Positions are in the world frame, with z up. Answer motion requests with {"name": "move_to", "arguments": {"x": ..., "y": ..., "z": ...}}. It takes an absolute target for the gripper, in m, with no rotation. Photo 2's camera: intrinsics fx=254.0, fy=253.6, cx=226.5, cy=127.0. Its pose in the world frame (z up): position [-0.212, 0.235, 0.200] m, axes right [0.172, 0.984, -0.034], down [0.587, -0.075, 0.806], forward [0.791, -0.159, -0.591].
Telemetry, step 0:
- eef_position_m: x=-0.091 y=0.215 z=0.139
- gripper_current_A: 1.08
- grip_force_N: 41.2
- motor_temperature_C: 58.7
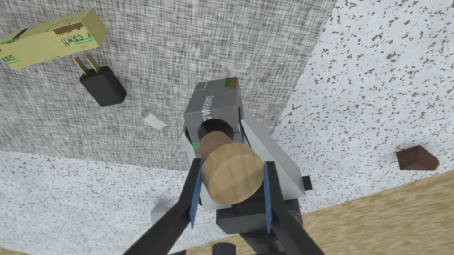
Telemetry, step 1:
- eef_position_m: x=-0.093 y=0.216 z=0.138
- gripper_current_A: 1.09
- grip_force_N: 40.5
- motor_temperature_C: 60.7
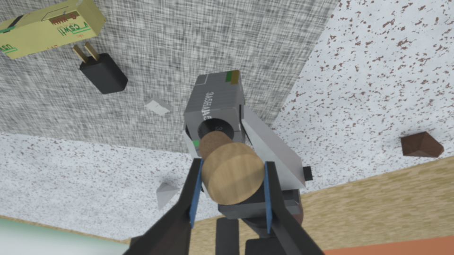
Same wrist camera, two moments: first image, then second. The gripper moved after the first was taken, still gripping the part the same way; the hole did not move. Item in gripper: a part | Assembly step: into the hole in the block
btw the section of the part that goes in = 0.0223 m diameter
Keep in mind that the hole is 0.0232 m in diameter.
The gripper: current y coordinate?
0.216 m
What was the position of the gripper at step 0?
x=-0.091 y=0.215 z=0.139
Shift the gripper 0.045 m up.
{"name": "move_to", "arguments": {"x": -0.093, "y": 0.216, "z": 0.183}}
